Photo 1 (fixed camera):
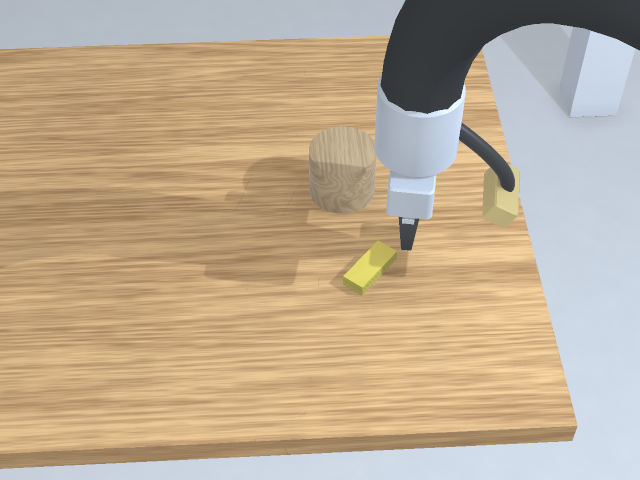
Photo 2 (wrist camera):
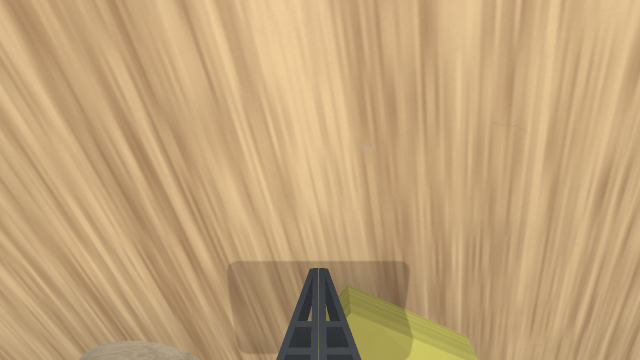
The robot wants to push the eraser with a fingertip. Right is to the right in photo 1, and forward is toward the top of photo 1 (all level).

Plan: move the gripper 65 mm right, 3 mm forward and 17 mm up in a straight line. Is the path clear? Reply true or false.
true
